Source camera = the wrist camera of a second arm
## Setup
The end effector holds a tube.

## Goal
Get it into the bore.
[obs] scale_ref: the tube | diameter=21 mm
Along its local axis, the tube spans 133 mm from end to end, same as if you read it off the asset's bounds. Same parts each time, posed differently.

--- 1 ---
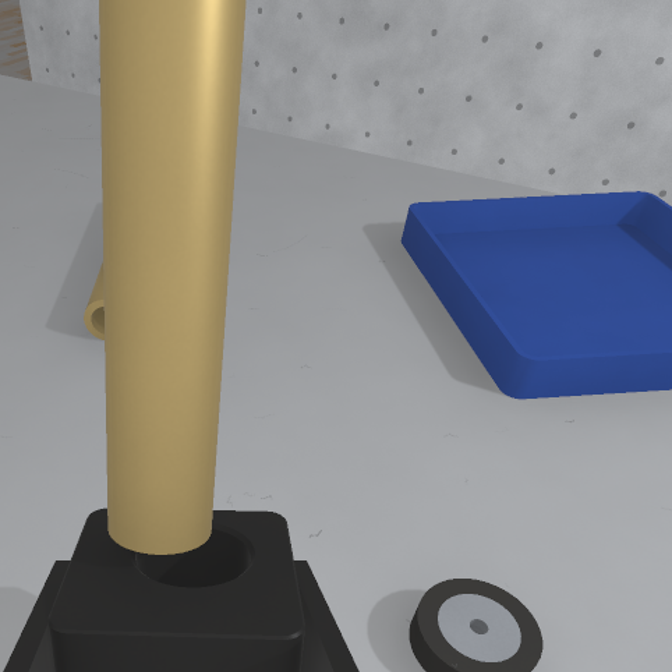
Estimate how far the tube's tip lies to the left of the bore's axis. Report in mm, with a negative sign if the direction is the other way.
7

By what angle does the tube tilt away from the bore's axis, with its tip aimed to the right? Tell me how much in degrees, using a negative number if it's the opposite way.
-3

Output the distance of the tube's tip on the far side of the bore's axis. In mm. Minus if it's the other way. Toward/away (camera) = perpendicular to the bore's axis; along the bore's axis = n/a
1

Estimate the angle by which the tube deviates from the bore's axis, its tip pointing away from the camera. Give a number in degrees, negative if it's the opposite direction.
-1
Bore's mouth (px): [192, 551]
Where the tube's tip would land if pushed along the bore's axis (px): [160, 550]
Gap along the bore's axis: 5 mm

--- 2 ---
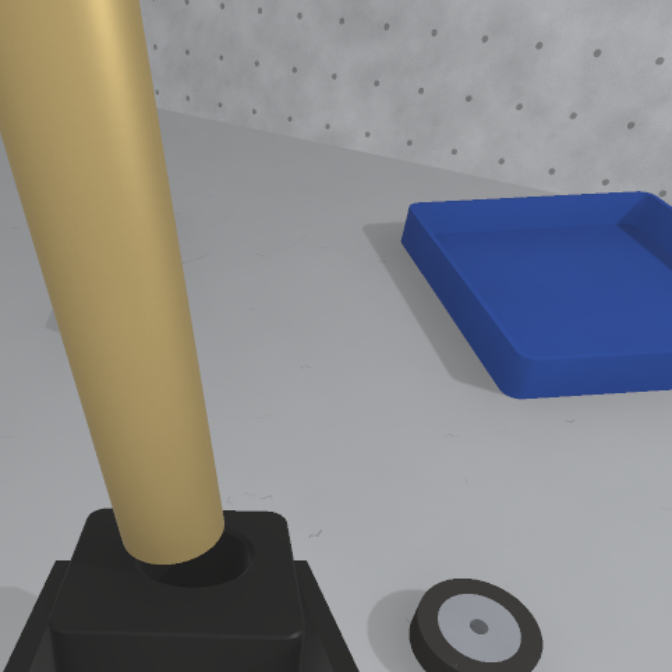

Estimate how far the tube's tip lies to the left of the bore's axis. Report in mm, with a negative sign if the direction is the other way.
4

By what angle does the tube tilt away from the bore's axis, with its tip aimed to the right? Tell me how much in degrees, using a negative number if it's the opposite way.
9

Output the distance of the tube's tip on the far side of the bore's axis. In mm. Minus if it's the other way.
0

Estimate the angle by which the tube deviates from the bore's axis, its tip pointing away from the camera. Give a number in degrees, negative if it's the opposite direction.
11
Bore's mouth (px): [192, 551]
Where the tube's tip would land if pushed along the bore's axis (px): [173, 551]
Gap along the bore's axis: 6 mm

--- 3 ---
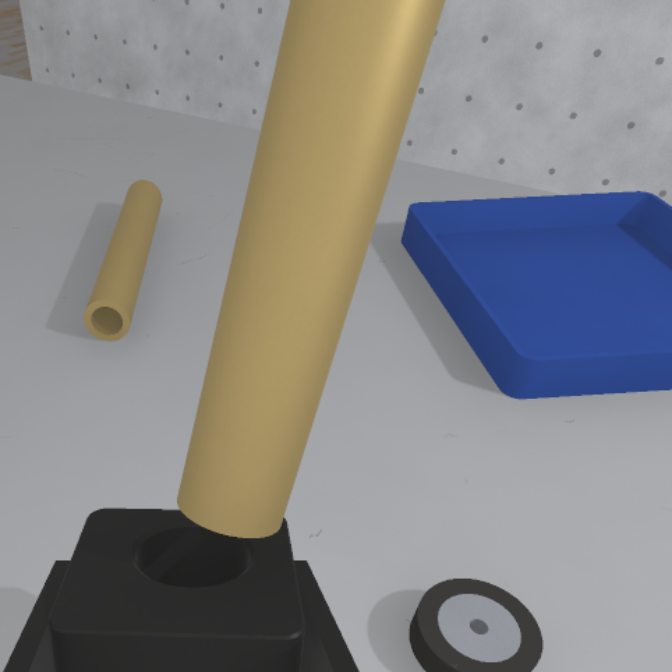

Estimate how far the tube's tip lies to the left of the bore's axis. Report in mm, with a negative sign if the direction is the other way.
-7

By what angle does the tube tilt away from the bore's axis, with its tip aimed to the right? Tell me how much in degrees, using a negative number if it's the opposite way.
-12

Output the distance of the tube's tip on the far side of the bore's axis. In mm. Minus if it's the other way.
-1

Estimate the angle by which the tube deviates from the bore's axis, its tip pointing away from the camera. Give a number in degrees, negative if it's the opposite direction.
-2
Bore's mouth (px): [192, 551]
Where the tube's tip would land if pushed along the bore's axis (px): [227, 555]
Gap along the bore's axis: 10 mm

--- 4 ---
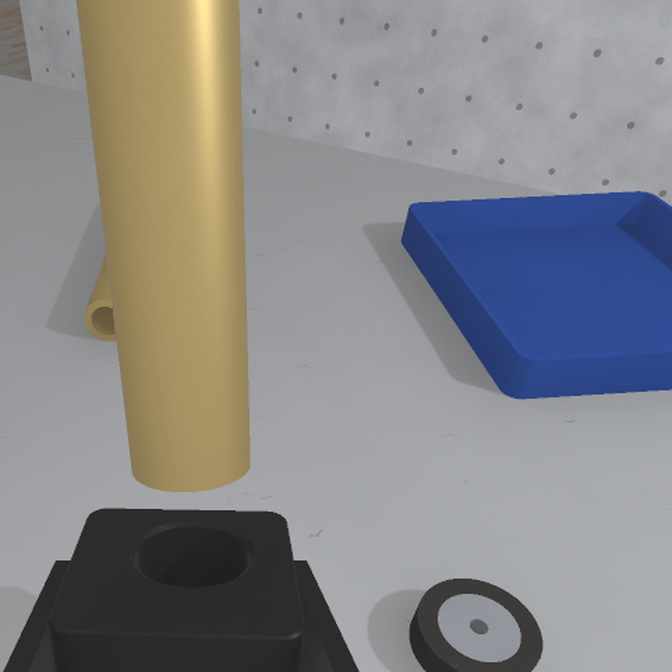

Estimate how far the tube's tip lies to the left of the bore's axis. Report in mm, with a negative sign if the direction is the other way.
0

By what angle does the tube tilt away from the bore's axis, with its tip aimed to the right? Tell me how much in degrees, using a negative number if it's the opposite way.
4

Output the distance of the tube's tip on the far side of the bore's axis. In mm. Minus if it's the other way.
-9

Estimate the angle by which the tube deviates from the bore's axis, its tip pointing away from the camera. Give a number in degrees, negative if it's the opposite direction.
0
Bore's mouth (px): [192, 551]
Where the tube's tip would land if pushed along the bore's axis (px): [191, 575]
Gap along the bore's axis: 23 mm

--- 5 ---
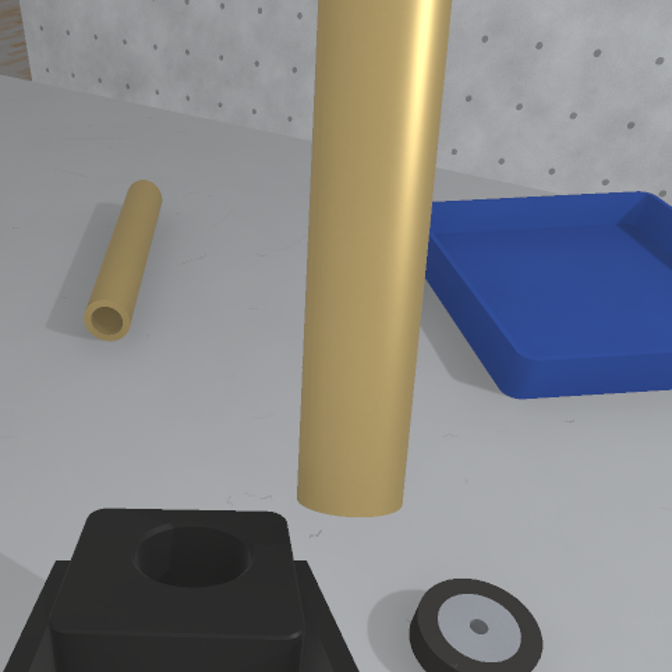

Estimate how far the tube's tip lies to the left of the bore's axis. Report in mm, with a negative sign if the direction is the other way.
-31

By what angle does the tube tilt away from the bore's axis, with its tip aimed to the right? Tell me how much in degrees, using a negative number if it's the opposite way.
2

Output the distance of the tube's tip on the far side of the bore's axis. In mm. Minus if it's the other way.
9

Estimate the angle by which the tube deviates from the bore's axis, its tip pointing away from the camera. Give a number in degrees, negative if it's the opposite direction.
-9
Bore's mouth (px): [192, 551]
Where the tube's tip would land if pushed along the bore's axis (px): [343, 539]
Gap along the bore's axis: 9 mm

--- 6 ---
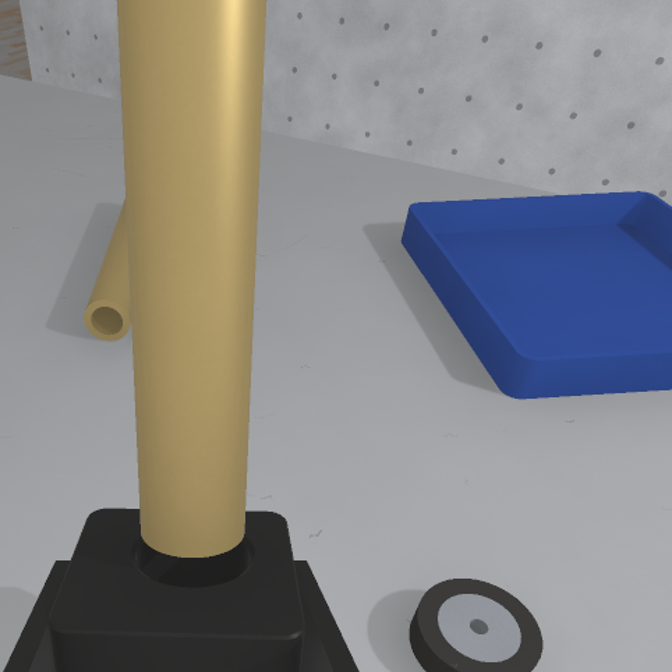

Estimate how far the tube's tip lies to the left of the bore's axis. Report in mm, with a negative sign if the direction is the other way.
0

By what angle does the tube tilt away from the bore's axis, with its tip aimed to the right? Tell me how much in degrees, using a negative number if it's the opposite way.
0

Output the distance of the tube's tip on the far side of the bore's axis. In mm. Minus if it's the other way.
0

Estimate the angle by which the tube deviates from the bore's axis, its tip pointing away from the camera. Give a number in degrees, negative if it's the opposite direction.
0
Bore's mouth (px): [192, 551]
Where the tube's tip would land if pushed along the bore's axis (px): [192, 551]
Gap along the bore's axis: 5 mm

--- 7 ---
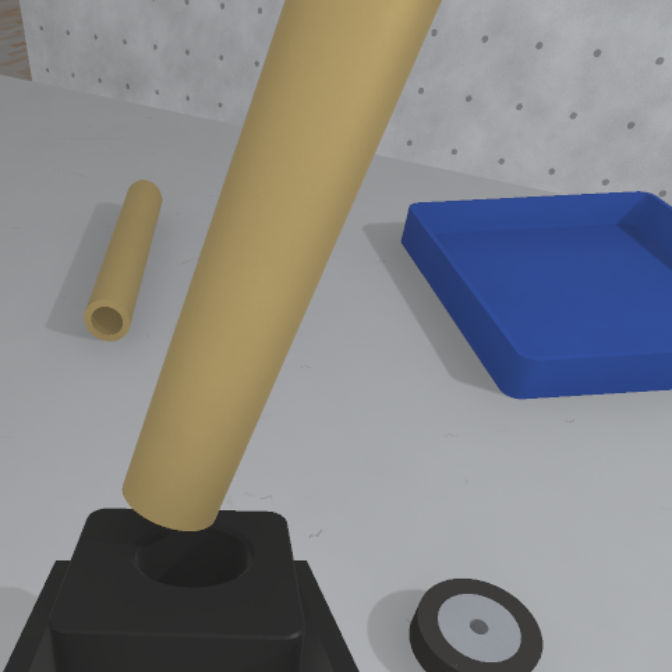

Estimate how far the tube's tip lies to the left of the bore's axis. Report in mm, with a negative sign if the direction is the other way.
5

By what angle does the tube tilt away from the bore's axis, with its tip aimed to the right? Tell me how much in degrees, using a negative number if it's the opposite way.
-19

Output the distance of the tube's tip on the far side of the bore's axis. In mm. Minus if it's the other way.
9

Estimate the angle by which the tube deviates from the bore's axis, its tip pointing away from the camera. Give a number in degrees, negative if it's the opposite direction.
4
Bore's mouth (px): [192, 551]
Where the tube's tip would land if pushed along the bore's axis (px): [170, 530]
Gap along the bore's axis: 7 mm

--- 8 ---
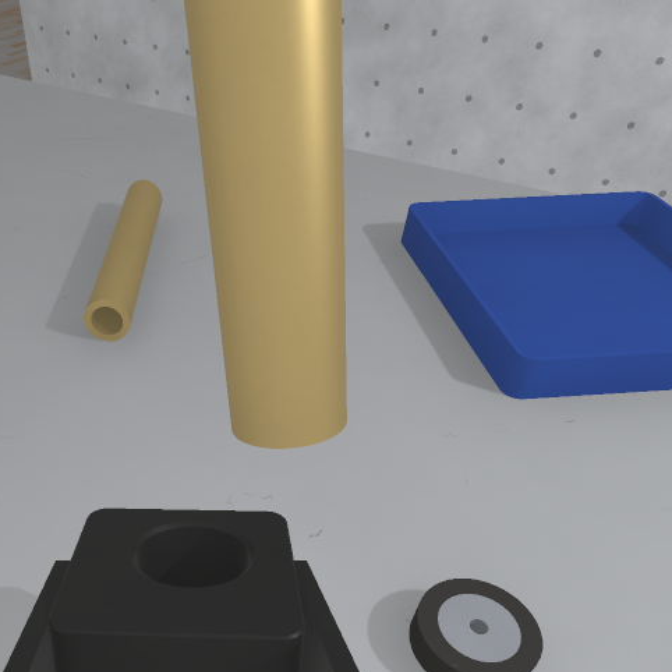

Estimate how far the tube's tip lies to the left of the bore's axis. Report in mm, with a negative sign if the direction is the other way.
-18

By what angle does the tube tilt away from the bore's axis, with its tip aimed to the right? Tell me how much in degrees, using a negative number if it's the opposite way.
7

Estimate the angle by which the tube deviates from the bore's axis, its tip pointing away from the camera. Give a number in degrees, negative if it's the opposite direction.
3
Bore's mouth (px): [192, 551]
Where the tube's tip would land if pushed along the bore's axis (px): [279, 552]
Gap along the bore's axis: 28 mm
